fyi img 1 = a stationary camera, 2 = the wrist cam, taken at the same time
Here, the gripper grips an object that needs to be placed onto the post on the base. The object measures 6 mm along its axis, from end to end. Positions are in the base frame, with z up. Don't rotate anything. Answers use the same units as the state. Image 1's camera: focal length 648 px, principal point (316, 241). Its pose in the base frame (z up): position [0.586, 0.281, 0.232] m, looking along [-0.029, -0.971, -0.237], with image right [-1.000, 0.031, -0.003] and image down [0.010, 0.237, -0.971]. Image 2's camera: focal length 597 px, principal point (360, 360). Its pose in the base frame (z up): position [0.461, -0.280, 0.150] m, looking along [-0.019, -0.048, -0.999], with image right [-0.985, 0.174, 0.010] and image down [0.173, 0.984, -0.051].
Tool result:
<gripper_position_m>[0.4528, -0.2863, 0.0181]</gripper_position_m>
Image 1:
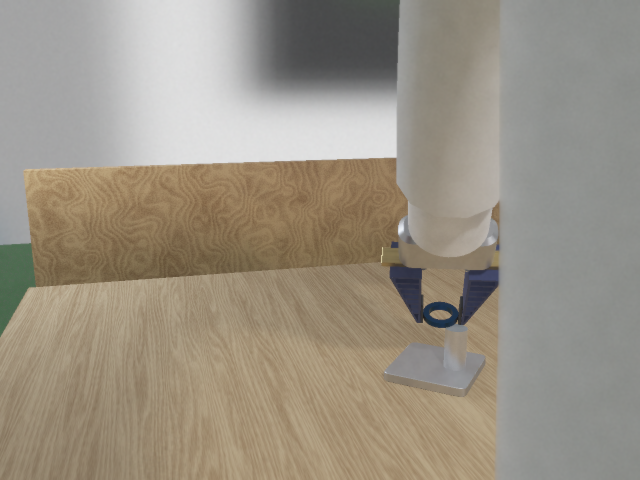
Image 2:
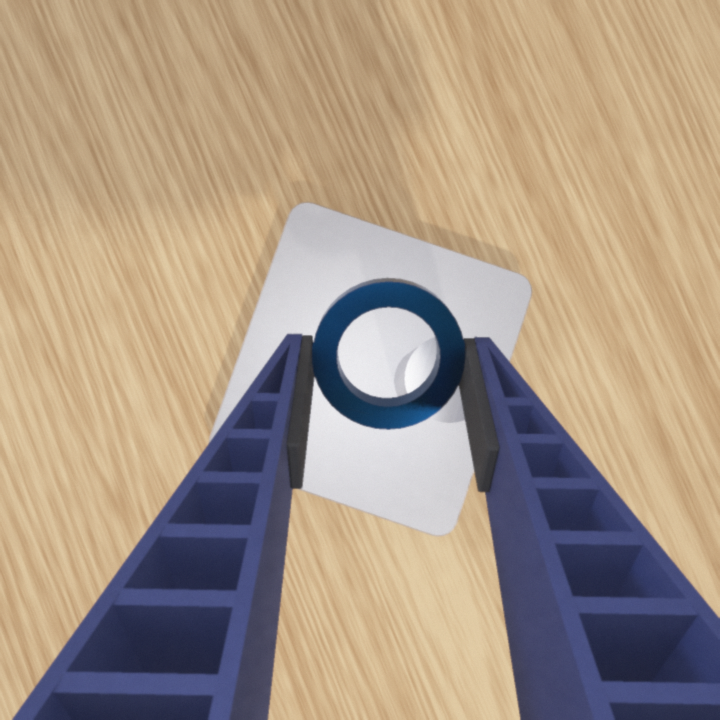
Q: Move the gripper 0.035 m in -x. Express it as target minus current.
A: [-0.0350, 0.0000, 0.0000]
